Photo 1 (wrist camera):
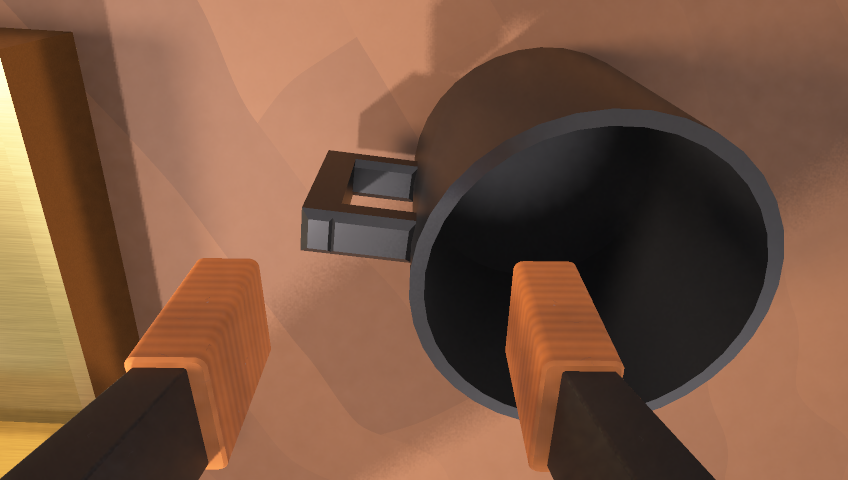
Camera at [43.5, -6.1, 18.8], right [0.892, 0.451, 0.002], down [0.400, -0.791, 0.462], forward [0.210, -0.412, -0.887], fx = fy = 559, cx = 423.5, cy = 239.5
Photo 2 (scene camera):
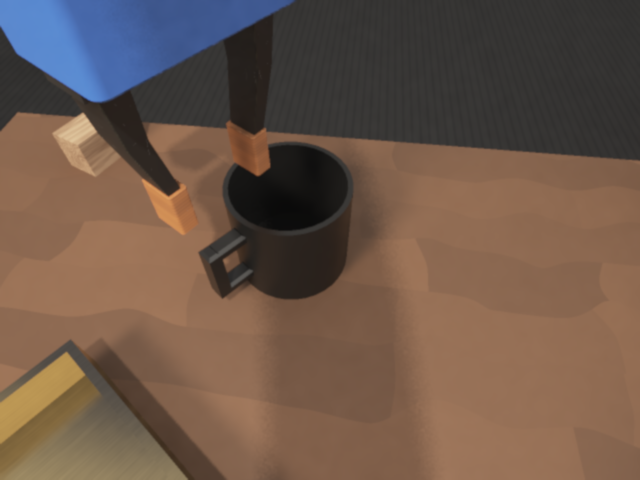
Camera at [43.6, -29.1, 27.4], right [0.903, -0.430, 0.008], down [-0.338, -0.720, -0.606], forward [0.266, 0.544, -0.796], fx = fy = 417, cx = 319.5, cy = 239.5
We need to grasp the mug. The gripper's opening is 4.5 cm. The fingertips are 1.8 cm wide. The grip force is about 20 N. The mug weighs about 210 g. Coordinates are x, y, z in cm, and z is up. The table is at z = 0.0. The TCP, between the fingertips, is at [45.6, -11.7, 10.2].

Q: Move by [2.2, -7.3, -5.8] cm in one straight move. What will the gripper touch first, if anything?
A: The mug

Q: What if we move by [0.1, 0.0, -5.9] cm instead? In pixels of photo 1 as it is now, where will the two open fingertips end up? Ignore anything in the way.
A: [322, 188] and [483, 190]

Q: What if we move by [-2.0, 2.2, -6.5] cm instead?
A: [282, 76] and [452, 78]

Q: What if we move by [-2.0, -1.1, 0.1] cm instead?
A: [143, 316] and [388, 318]

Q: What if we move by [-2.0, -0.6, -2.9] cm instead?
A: [207, 223] and [404, 225]
